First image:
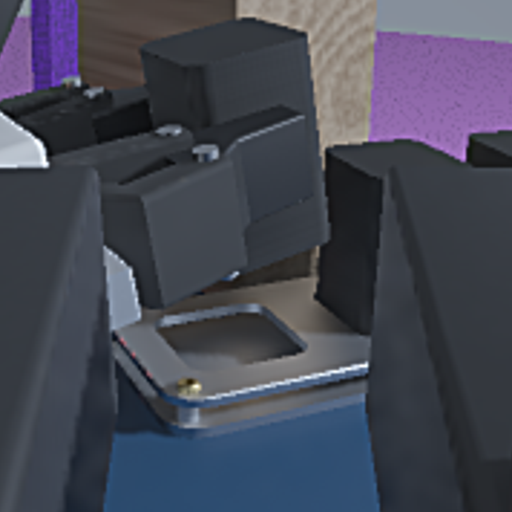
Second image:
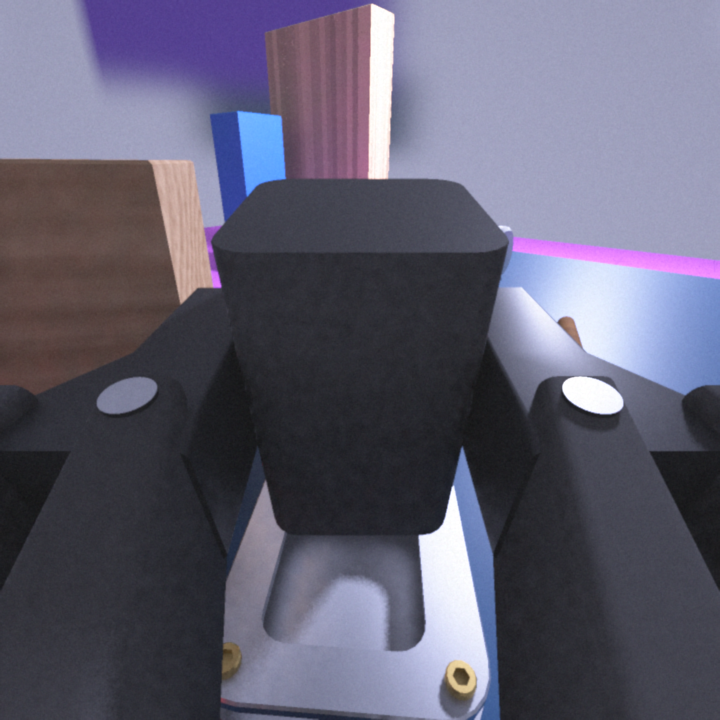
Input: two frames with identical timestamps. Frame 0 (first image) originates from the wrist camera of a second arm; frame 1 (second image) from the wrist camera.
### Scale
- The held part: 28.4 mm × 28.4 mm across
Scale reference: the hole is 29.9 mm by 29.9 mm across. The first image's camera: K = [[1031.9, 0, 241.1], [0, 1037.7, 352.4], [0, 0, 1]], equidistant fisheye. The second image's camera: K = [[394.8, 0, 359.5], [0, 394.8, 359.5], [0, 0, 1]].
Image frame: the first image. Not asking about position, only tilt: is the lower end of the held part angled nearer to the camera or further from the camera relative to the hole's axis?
Further
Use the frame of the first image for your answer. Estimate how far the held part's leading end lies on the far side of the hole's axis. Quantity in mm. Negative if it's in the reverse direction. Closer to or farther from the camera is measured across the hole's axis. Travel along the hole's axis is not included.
0
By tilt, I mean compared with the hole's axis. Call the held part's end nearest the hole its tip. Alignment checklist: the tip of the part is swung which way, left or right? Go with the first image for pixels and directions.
right
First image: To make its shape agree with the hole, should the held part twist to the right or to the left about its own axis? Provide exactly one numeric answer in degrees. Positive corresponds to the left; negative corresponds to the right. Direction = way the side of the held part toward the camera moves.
+4
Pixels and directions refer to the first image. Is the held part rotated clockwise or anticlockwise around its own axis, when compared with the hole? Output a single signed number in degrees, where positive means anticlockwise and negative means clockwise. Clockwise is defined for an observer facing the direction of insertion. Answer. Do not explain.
+4
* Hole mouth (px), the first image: (229, 335)
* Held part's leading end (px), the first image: (250, 238)
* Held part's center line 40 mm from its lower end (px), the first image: (225, 67)
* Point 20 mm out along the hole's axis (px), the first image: (230, 255)
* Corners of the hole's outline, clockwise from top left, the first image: (147, 320), (258, 300), (316, 351), (195, 375)
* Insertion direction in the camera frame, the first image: [-0.02, 0.89, 0.46]
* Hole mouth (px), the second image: (348, 567)
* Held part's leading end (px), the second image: (360, 462)
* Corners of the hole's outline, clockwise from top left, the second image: (292, 506), (417, 513), (428, 654), (254, 640)
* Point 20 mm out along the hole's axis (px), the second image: (347, 494)
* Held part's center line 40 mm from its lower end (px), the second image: (360, 256)
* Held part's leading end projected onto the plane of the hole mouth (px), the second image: (358, 551)
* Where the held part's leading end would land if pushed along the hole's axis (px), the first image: (247, 335)
